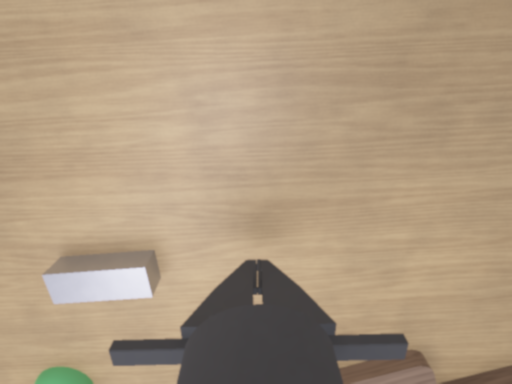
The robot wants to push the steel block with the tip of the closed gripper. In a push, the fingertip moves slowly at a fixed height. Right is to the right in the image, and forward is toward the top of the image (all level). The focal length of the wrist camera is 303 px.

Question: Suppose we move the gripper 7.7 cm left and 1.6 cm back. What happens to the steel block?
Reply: It slides, and turns clockwise by about 10° (seen from above).
